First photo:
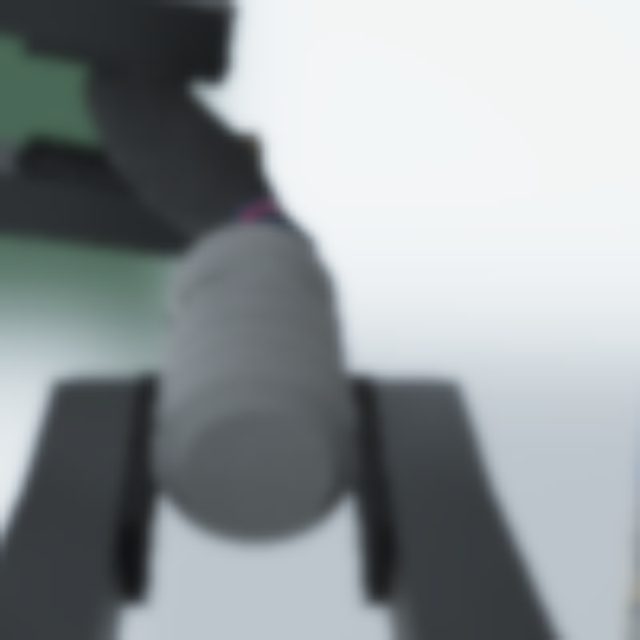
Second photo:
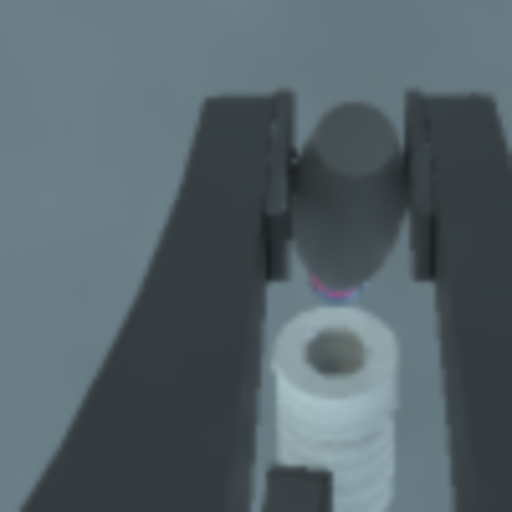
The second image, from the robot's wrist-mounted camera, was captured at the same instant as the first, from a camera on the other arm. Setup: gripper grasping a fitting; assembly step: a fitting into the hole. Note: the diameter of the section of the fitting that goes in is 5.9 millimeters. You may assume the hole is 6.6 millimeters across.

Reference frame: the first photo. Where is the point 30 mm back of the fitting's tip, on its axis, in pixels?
(135, 109)
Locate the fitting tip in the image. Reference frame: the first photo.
(291, 261)
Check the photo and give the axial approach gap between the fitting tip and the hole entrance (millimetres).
7.8 mm
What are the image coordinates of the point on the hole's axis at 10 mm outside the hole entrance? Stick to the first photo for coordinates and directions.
(255, 247)
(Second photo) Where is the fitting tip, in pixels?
(337, 277)
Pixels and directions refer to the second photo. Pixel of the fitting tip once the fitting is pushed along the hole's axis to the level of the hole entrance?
(337, 330)
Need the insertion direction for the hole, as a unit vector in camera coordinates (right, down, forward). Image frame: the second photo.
[-0.01, 0.80, 0.60]
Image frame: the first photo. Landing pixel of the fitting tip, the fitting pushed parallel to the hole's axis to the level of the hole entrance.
(293, 305)
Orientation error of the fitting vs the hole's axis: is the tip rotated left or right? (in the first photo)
Right
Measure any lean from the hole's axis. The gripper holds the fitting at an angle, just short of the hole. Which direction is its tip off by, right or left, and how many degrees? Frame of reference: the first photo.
Right, 27 degrees
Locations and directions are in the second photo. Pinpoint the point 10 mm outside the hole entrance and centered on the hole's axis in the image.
(335, 281)
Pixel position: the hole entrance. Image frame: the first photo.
(255, 303)
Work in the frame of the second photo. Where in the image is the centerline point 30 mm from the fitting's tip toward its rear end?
(352, 165)
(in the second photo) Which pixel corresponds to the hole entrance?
(336, 350)
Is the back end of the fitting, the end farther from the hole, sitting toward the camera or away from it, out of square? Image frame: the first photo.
Toward the camera
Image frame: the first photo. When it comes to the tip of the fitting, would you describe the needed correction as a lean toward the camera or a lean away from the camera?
Toward
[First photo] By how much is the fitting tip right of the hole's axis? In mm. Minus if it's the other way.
2.8
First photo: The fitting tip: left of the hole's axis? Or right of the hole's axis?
Right
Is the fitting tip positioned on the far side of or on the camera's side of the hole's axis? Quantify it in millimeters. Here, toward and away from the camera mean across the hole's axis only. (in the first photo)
Far side, 0.3 mm
